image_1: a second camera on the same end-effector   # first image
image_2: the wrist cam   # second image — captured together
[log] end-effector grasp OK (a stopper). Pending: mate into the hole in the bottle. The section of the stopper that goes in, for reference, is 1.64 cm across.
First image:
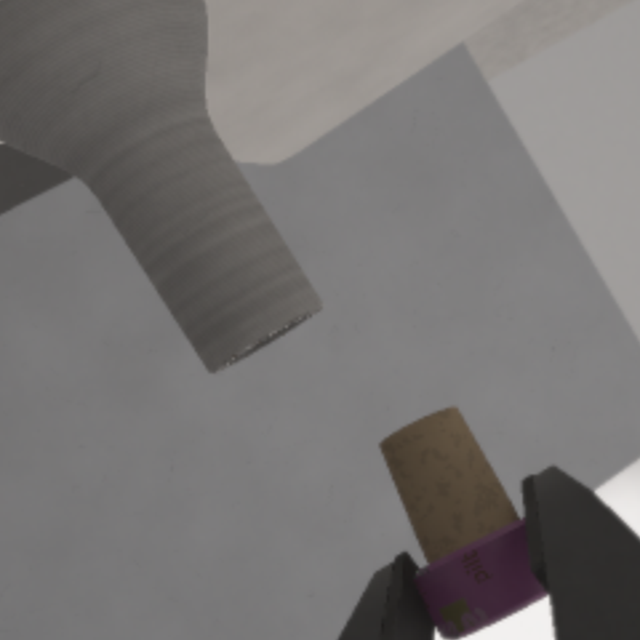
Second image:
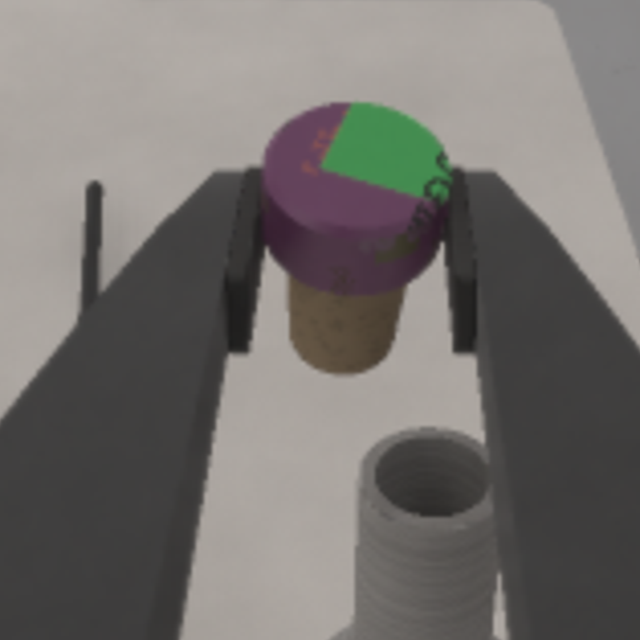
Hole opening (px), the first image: (268, 340)
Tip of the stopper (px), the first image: (418, 426)
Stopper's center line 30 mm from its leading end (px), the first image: (499, 592)
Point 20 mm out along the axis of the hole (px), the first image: (333, 443)
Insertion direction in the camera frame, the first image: [-0.52, -0.85, -0.10]
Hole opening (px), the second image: (432, 475)
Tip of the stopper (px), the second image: (342, 332)
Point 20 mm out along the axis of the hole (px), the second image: (439, 366)
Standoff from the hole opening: 24.7 mm
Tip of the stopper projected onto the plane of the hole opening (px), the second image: (339, 468)
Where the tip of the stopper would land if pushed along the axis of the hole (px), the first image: (338, 297)

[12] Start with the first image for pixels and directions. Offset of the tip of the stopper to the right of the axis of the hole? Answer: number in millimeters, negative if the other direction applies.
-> 13.3

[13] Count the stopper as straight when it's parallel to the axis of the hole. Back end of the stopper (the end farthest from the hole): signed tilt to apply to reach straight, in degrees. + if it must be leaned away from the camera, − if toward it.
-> 13°

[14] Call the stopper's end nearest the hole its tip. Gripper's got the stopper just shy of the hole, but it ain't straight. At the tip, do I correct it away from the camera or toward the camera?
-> Toward

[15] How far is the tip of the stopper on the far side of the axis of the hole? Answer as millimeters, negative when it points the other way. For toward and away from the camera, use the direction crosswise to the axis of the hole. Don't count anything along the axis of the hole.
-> -2.6

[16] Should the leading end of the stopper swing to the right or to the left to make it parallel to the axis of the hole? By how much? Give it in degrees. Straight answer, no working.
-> Left, 6 degrees
